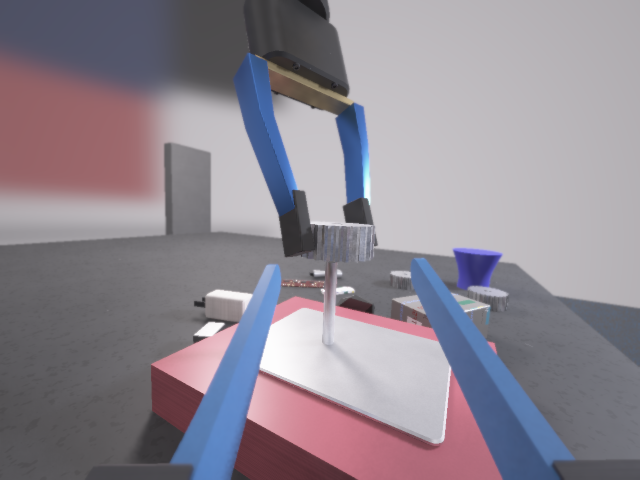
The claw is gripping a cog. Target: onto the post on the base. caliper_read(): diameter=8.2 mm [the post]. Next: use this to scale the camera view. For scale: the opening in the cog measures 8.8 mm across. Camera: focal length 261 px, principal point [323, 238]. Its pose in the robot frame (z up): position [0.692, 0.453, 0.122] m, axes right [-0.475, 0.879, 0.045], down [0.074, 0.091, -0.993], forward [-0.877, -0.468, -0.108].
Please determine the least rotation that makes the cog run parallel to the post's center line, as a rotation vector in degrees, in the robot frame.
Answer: [0, 0, 0]
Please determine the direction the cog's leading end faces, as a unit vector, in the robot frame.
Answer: [0.00, 0.00, -1.00]
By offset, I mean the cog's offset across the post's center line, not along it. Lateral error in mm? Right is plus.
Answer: 2 mm
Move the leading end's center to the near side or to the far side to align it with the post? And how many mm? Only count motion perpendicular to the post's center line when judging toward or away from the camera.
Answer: Can't tell exactly from this view: probably between 4 mm to the near side and 10 mm to the far side. I'd look again from closer, or from another side.
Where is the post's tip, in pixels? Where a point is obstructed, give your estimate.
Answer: [331, 261]
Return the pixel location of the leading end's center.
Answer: [335, 254]
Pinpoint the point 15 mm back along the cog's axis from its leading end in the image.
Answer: [336, 232]
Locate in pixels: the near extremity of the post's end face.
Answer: [331, 262]
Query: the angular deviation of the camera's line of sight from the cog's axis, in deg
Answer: 80
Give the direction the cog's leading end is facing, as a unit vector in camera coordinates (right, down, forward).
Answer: [-0.05, 0.99, 0.11]
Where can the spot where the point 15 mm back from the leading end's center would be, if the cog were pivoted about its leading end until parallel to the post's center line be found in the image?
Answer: [336, 232]
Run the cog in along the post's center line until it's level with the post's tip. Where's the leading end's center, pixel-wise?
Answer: [334, 262]
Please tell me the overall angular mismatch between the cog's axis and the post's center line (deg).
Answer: 0
